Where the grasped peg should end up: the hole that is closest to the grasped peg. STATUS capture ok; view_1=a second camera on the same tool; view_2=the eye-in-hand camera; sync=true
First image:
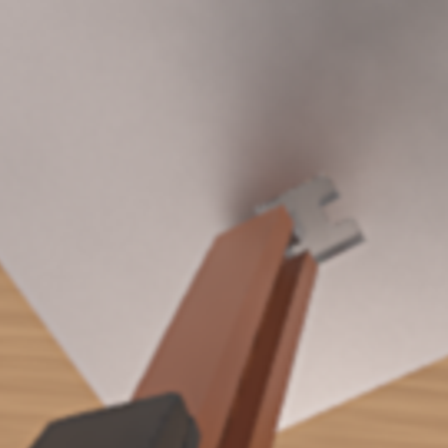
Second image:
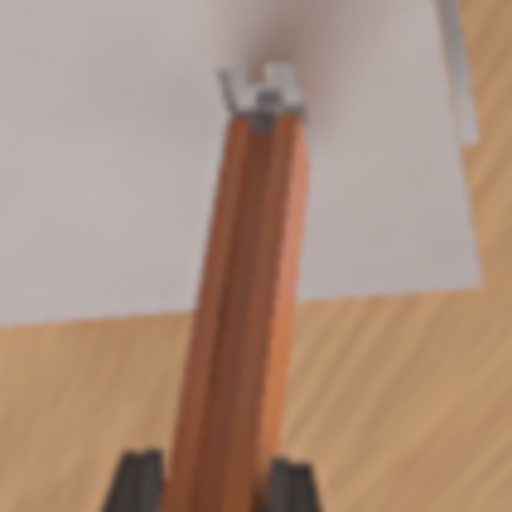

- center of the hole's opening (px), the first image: (310, 224)
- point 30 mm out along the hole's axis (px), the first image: (276, 342)
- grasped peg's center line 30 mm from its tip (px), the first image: (219, 375)
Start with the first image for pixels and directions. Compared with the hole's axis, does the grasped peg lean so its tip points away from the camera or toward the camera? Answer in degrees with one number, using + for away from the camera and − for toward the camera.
0
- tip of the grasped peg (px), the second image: (270, 139)
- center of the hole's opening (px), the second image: (262, 96)
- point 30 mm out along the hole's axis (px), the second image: (236, 277)
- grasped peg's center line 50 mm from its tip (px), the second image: (222, 477)
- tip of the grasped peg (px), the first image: (268, 249)
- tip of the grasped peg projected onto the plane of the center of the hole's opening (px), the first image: (270, 244)
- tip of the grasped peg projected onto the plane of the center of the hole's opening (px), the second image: (271, 130)
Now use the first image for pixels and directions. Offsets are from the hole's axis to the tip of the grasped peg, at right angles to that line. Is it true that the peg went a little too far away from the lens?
Yes
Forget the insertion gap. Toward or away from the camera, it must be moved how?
Toward the camera
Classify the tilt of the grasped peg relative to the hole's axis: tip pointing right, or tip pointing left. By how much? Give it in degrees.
0 degrees
